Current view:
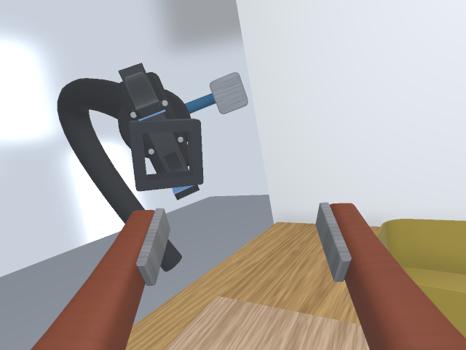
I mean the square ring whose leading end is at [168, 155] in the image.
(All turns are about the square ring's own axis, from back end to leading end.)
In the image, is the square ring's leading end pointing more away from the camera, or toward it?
toward
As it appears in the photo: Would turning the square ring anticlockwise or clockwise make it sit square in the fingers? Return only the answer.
anticlockwise
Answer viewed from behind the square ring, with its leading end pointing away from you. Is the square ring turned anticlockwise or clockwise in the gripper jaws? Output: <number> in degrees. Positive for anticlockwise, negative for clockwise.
19.4
